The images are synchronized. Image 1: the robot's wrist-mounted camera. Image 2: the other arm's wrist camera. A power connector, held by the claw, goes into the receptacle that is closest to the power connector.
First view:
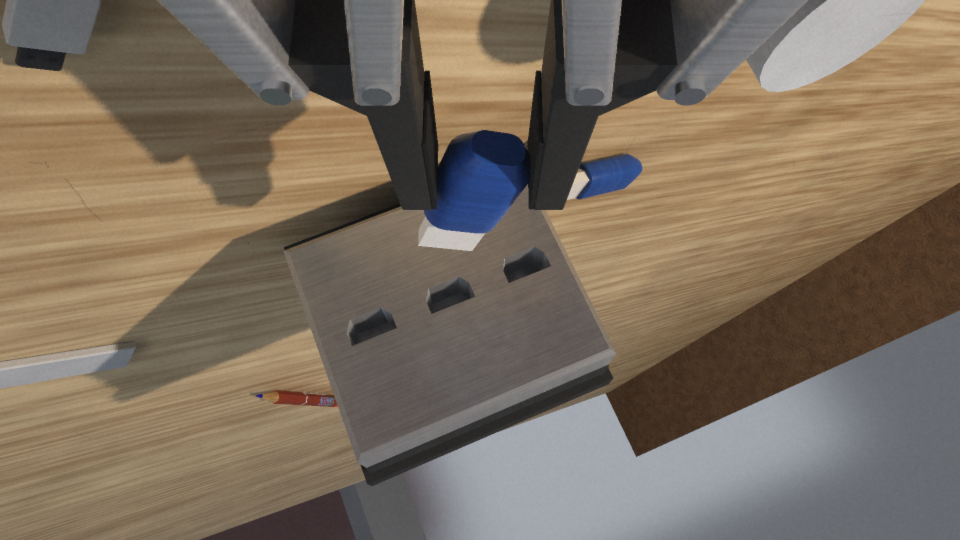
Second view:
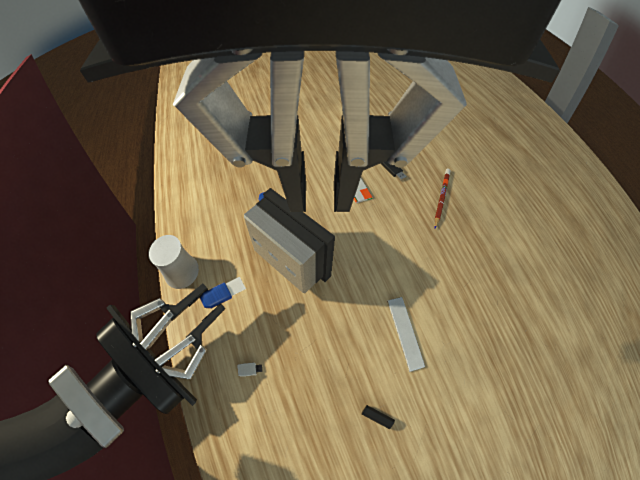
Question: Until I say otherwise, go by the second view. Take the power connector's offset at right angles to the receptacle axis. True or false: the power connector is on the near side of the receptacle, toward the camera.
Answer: False

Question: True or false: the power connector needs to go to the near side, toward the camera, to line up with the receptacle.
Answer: True

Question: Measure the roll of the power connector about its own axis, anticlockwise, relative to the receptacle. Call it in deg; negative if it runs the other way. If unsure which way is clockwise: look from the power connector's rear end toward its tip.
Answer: -22.9

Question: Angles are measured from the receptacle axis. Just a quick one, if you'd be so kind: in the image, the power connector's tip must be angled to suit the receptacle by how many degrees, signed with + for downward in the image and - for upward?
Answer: -15.6°
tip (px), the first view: (445, 235)
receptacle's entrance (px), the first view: (448, 293)
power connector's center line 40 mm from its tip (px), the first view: (488, 165)
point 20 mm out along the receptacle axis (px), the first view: (445, 272)
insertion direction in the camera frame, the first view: [0.00, 0.34, 0.94]
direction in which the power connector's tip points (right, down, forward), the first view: [-0.27, 0.31, 0.91]
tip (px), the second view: (242, 283)
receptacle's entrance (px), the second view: (273, 256)
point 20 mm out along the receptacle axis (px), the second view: (259, 268)
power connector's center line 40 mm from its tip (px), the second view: (208, 300)
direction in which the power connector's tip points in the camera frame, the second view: [0.82, -0.41, 0.40]
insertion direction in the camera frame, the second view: [0.67, -0.63, 0.40]
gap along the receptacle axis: 43.7 mm
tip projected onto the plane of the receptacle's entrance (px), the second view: (272, 256)
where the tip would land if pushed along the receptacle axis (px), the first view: (452, 289)

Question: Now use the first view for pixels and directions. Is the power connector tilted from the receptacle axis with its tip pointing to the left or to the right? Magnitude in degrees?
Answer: left, 15.3 deg
